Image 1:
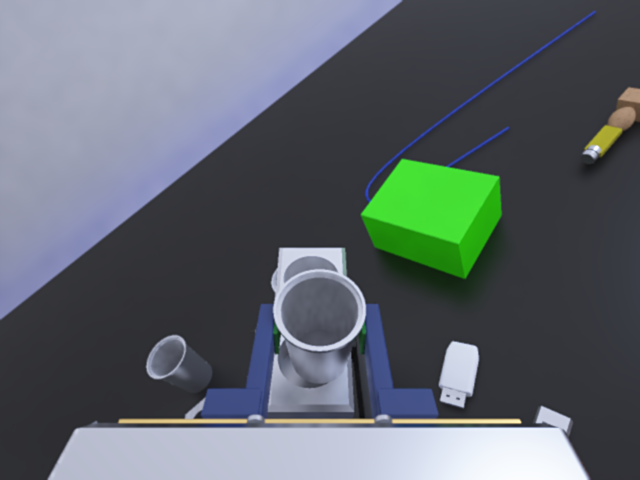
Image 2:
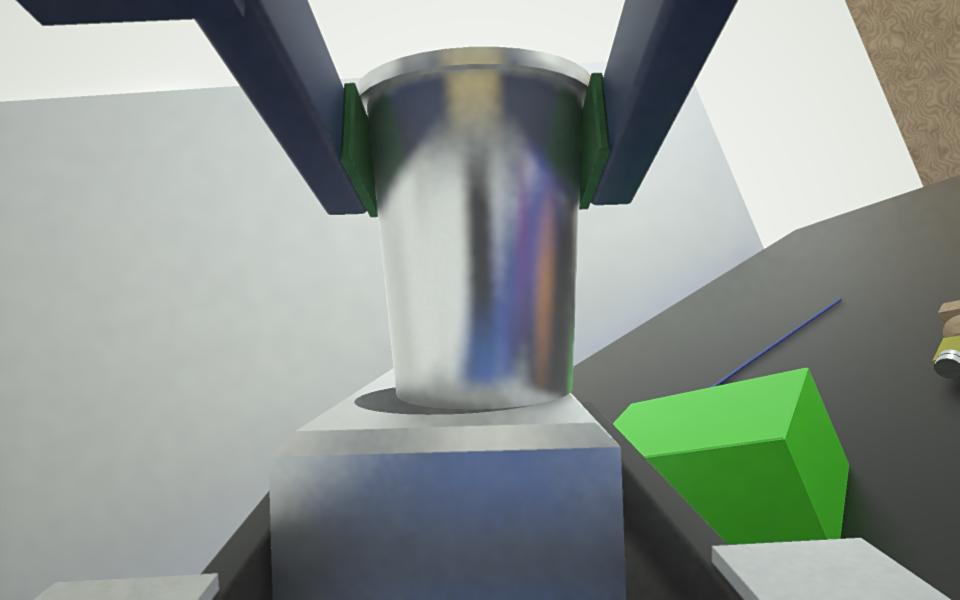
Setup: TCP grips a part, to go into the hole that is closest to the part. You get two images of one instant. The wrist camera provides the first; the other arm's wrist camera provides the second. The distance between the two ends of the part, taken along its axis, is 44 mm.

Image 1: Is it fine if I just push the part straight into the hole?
Not yet. Tilt the part's rear end 3° away from the camera, pivoting on its tip. Move the part 4.3 mm left. Then push it straight in.
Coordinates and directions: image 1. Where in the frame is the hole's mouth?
(310, 356)
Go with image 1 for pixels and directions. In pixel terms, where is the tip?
(319, 355)
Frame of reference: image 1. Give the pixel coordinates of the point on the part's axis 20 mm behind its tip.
(319, 335)
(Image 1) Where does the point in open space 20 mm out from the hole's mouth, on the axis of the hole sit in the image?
(309, 334)
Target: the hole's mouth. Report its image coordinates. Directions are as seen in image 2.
(455, 394)
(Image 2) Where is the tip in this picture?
(484, 389)
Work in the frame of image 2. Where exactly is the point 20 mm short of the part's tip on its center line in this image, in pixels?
(479, 256)
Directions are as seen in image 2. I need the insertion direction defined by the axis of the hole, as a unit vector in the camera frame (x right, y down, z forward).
[0.03, 1.00, -0.01]
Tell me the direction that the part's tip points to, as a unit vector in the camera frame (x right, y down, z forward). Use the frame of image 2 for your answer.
[0.03, 1.00, 0.03]
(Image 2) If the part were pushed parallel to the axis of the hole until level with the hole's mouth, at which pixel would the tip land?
(484, 393)
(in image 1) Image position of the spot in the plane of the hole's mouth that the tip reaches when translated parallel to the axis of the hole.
(319, 355)
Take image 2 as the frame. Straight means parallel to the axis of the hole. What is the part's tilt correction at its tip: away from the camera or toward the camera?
The tip needs 3° toward the camera.
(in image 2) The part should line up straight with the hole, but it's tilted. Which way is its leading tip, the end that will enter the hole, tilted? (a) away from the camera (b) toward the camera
a
